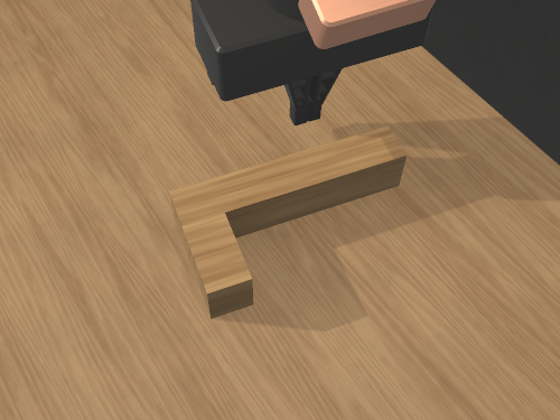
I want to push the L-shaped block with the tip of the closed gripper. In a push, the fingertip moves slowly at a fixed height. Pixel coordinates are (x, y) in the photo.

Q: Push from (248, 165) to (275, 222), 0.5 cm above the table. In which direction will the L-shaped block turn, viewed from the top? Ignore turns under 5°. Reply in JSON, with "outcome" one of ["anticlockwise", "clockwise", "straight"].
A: {"outcome": "straight"}

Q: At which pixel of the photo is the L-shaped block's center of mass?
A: (272, 206)
